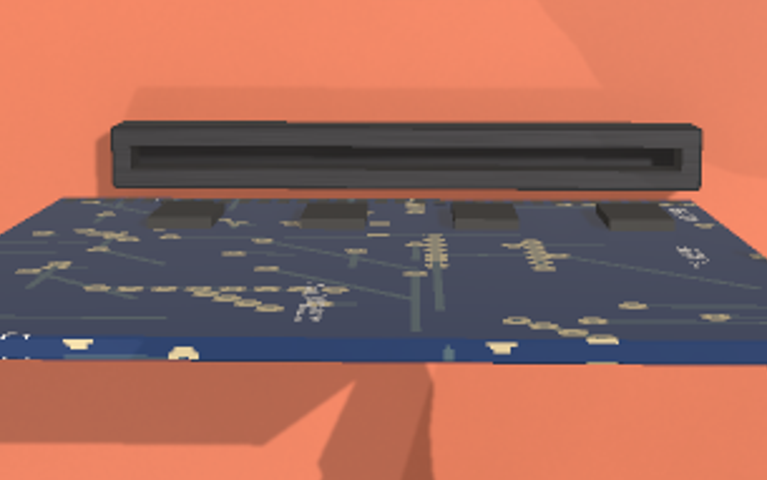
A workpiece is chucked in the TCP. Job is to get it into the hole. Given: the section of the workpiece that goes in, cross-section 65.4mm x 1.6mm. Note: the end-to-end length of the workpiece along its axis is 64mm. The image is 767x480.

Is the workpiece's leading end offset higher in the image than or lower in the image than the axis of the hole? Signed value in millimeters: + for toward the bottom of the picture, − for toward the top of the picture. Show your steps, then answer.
Leading end at [374, 206], hole at [404, 158]
Gap along the axis ≈ 26.2 mm
Pushed straight in, it lands at [382, 175]
Its miss has a component of 17.3 px toward the bottom of the picture
Scale that way ≈ 8.21 px/mm
Offset = 17.3 / 8.21 = 2.1 mm
So: +2.1
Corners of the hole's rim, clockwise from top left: [130, 145], [682, 147], [681, 171], [130, 169]
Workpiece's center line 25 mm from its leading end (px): [367, 246]
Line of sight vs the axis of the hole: 6°
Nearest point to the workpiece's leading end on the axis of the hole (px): [400, 186]
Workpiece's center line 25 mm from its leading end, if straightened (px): [365, 246]
